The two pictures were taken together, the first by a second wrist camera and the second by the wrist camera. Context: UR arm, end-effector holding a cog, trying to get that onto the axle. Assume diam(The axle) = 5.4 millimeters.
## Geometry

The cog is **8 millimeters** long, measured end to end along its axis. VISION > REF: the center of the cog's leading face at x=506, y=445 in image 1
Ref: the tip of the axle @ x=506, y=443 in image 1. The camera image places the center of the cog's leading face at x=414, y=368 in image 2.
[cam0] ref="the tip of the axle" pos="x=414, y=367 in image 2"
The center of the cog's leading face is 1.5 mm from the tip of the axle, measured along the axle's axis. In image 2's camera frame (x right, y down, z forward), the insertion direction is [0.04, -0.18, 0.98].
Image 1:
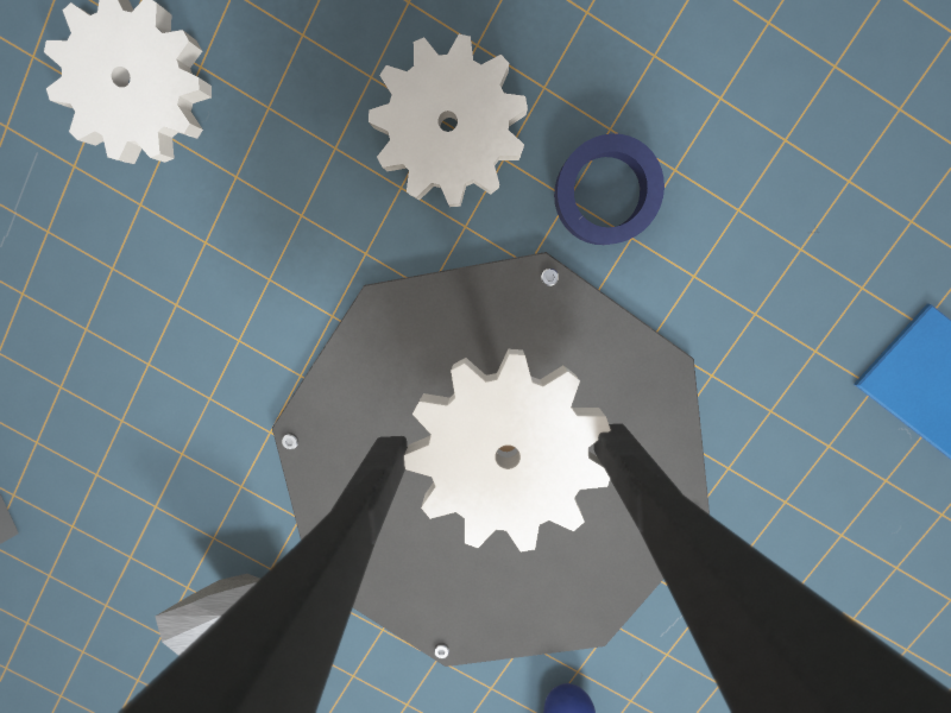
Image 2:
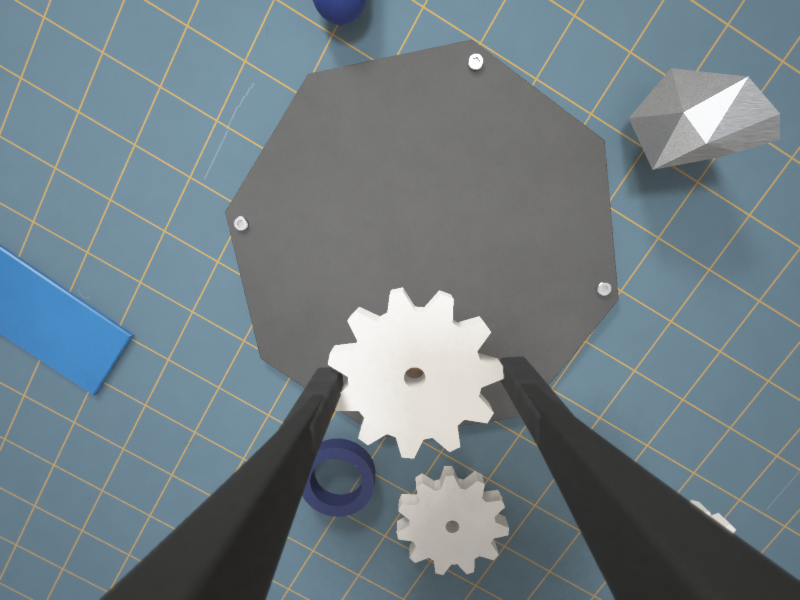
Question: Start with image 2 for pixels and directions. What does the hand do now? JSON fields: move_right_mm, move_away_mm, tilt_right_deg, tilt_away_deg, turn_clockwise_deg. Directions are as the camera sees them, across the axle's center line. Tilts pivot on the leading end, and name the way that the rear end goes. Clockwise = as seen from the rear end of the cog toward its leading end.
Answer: {"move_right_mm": 0.0, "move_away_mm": 0.2, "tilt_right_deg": 0, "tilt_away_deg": 0, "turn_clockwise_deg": 0}
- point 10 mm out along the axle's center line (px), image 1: x=508, y=457
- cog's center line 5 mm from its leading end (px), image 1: x=507, y=452
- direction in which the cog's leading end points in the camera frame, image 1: [0.04, -0.19, 0.98]
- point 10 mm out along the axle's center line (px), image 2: x=414, y=379
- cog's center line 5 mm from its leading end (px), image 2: x=414, y=374
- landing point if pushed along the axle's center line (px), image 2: x=414, y=367
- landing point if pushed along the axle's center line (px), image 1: x=506, y=444
